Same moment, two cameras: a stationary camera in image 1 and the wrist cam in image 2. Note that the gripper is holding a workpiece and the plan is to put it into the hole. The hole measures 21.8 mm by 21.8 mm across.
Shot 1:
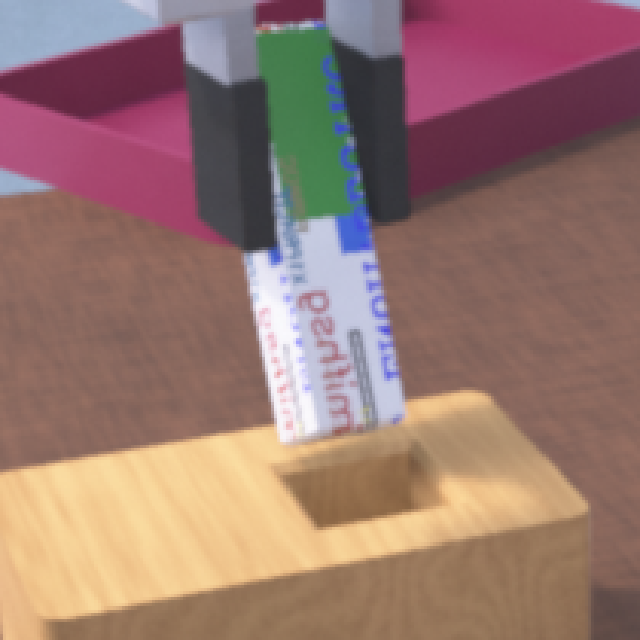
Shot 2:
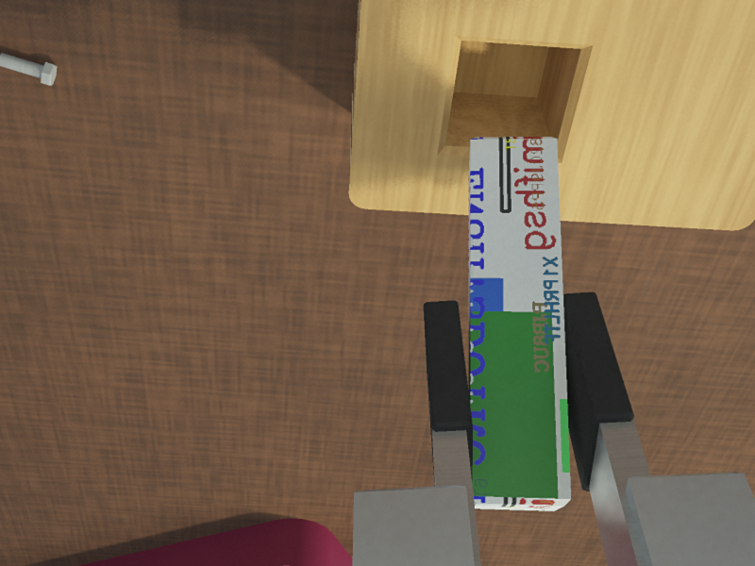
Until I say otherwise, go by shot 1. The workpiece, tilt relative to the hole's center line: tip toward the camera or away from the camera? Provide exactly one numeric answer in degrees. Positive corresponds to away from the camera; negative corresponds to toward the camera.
-29
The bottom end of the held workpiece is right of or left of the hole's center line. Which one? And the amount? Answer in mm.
left, 3.0 mm
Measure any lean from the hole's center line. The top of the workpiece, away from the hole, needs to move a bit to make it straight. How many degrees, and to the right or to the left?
8° to the right
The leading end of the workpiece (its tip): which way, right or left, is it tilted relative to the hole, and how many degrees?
Right, 8°
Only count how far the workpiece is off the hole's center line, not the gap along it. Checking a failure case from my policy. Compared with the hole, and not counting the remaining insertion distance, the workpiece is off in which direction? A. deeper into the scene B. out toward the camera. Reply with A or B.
A
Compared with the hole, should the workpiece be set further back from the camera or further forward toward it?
Further forward
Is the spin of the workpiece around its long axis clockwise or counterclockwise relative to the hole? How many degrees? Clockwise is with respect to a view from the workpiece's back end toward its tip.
counterclockwise, 9°
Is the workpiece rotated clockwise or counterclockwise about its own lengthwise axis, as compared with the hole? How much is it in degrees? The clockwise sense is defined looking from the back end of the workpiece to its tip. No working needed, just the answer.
counterclockwise, 9°
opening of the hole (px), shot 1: [366, 482]
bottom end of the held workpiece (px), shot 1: [344, 435]
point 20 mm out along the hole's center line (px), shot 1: [360, 365]
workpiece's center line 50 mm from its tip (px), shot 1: [283, 125]
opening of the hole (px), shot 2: [511, 103]
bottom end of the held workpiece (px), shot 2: [510, 154]
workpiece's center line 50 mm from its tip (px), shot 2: [515, 419]
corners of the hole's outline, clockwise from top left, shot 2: [461, 44], [582, 52], [555, 156], [445, 149]
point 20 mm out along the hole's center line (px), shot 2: [526, 161]
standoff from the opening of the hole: 4.9 mm
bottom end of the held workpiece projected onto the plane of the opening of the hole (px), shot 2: [507, 140]
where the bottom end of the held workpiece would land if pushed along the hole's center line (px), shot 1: [346, 462]
